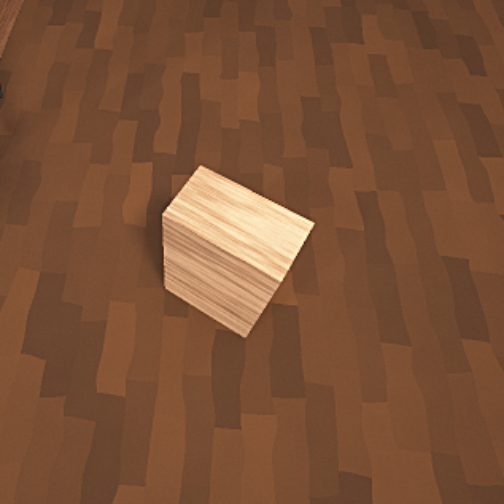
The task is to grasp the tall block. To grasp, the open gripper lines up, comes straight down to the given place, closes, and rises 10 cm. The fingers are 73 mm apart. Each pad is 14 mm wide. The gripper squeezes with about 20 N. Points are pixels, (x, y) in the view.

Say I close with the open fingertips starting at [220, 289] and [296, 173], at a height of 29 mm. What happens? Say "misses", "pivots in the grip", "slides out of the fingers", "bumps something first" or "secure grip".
bumps something first
